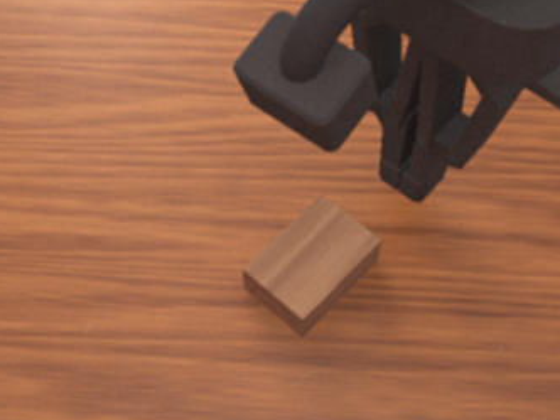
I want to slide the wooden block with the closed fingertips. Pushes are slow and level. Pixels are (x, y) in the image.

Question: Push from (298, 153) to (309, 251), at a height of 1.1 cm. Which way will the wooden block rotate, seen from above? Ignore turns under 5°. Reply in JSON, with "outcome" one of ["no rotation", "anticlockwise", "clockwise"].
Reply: {"outcome": "clockwise"}
